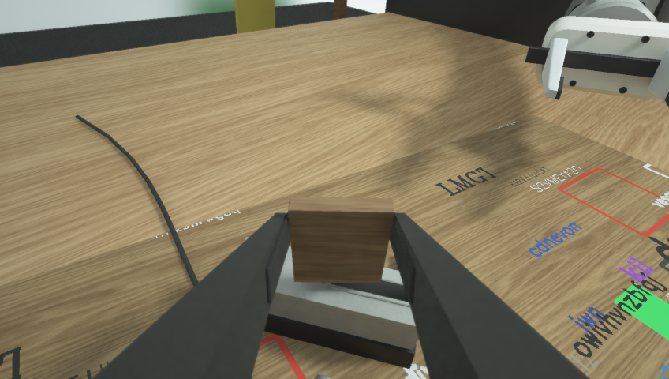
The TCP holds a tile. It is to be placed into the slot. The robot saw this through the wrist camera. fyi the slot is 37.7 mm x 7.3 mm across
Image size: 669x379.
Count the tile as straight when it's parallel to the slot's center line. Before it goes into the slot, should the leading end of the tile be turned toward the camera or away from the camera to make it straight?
away
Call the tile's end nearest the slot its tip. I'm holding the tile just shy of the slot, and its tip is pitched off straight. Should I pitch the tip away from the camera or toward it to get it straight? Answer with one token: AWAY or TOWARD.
AWAY
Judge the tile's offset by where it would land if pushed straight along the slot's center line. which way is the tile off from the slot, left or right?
left
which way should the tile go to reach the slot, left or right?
right
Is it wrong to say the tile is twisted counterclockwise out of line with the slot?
No
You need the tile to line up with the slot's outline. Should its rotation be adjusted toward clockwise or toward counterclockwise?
It should be adjusted toward clockwise.
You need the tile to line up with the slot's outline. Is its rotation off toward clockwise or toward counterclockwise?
It's off toward counterclockwise.
